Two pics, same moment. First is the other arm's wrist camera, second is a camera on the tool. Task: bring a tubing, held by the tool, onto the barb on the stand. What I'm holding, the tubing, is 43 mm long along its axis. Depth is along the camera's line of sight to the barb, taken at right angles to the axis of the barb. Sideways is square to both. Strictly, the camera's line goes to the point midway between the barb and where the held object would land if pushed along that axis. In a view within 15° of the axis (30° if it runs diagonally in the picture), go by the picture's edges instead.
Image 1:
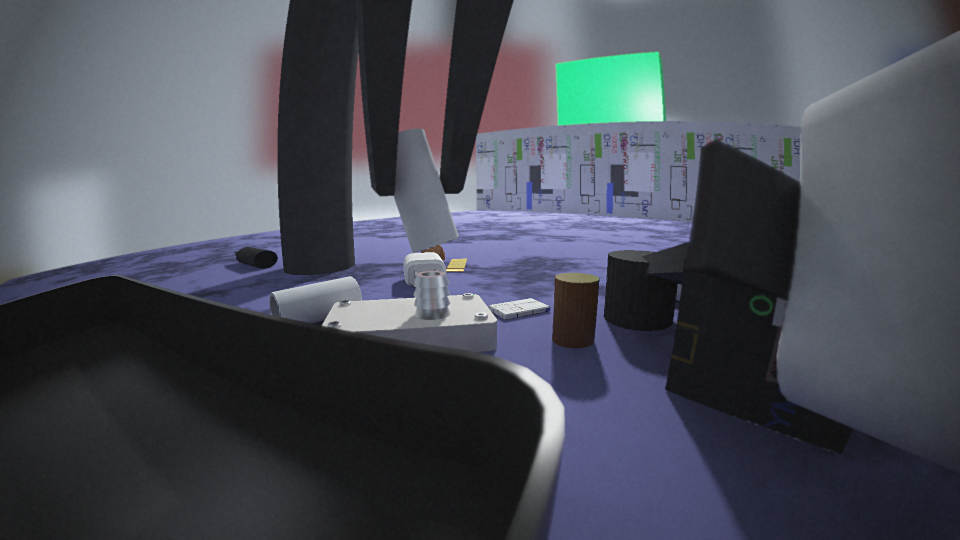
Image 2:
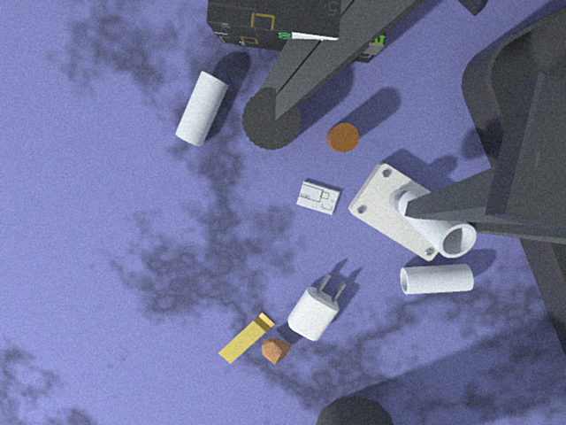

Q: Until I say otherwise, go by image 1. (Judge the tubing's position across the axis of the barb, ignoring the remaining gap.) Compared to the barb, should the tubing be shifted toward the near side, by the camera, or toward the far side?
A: Toward the far side, 2 mm.
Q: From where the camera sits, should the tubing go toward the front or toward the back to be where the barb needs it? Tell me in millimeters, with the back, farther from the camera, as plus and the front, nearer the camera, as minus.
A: +2 mm
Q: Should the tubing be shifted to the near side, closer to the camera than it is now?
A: No
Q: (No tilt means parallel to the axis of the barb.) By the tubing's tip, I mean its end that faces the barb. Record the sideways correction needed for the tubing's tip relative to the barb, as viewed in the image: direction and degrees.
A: Left, 17°
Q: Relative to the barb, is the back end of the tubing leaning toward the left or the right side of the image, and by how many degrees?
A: Toward the left side, 17 degrees
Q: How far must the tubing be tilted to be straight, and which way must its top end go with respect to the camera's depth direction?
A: 5 degrees, top end toward the camera
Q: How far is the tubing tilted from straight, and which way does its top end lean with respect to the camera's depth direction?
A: 5 degrees, top end away from the camera
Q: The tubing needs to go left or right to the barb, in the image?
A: Left
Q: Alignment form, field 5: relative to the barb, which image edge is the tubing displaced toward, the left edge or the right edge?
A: Right edge
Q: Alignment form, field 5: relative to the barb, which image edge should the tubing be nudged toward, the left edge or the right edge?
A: Left edge
